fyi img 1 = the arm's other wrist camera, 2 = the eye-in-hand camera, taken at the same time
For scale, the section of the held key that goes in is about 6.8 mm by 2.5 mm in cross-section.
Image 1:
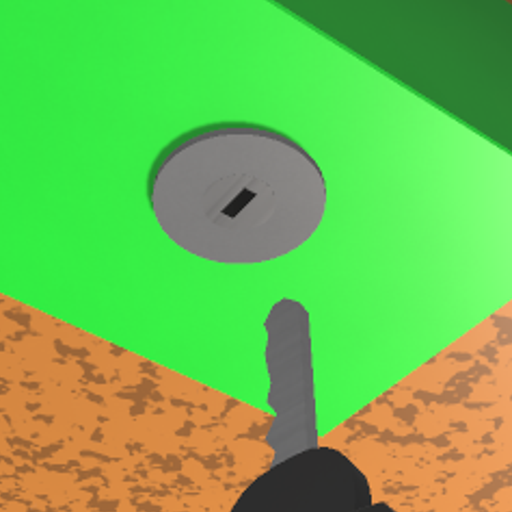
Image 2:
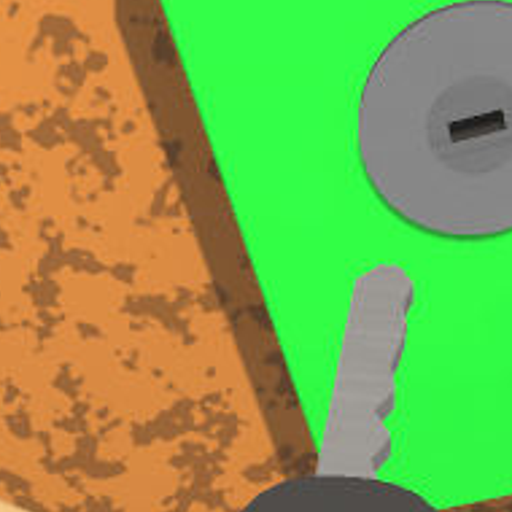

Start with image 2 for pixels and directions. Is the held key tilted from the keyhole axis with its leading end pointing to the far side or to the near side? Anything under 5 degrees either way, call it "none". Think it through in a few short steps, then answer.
Leading end at (389, 274)
30 mm back along its center line: (355, 463)
If it were straight, that would be at (397, 432)
The difference has a component of 29.4 px to the far side
At about 8.57 px/mm, that's 29.4 / 8.57 = 3.4 mm
Its tail end leans asin(3.4 / 30) = 7° that way, so its leading end points to the near side
=> Near side

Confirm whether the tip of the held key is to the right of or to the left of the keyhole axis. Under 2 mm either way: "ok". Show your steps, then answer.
Leading end at (389, 274), keyhole at (476, 126)
Gap along the axis ≈ 32.6 mm
Pushed straight in, it lands at (382, 148)
Its miss has a component of 96.1 px left
Scale that way ≈ 7.92 px/mm
Offset = 96.1 / 7.92 = 12.1 mm
=> Left

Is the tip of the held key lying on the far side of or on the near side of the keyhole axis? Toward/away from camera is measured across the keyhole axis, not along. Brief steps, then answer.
Image 2: leading end at (389, 274), keyhole at (476, 126)
Image 1: leading end at (284, 306), keyhole at (238, 203)
Let g be the gap along the axis, d the offset away from image 2's camera, and s the offset to the right in image 2
s ≈ -12.1 mm
In image 2 it looks 13.2 mm out along the axis: 0.4 g + 0.91 d + 0.07 s = 13.2
In image 1 it looks 14.9 mm out along the axis: 0.68 g - 0.48 d + 0.55 s = 14.9
Solving: g = 32.5 mm, d = 1.1 mm
=> Far side

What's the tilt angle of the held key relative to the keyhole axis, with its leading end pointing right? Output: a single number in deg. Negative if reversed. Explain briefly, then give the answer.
Leading end at (389, 274)
30 mm back along its center line: (355, 463)
If it were straight, that would be at (397, 432)
The difference has a component of 46.7 px left
At about 10.48 px/mm, that's 46.7 / 10.48 = 4.5 mm
Its tail end leans asin(4.5 / 30) = 9° that way, so its leading end points right
=> +9

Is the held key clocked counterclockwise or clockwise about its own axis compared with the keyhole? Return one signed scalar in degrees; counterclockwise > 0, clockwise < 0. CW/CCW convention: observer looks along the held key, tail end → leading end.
-15

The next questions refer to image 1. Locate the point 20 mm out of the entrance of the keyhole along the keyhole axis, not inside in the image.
(236, 288)

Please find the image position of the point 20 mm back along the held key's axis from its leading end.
(288, 396)

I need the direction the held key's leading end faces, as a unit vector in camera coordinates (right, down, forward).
[0.06, -0.67, 0.74]

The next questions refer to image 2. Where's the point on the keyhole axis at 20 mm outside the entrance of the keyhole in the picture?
(489, 197)

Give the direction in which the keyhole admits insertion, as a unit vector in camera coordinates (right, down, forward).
[0.01, -0.67, 0.75]

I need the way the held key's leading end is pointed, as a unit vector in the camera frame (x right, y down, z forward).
[0.14, -0.76, 0.64]

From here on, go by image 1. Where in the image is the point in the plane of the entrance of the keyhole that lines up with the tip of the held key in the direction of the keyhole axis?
(283, 159)

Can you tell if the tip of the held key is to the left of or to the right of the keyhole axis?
Right

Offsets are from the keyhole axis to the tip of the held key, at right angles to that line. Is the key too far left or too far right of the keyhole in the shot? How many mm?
Right, 7.4 mm

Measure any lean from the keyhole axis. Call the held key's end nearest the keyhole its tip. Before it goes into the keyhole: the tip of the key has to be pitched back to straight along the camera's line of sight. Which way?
Toward the lens
